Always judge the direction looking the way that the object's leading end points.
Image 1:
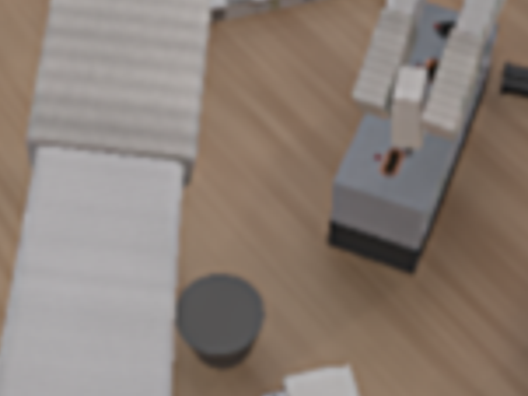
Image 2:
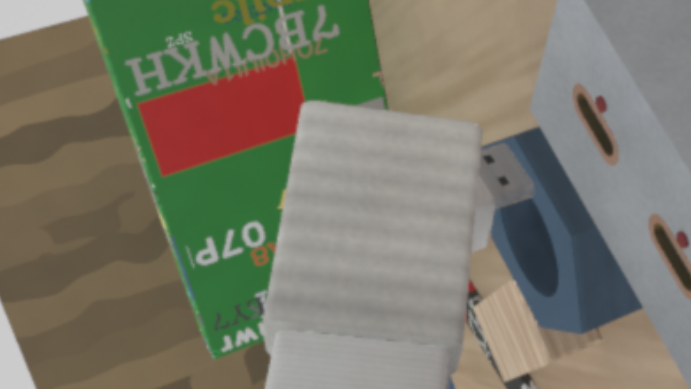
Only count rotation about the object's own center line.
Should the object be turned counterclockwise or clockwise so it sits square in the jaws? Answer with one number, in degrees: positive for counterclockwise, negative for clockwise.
-9.8

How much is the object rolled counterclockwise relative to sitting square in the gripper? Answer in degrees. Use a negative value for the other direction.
9.8
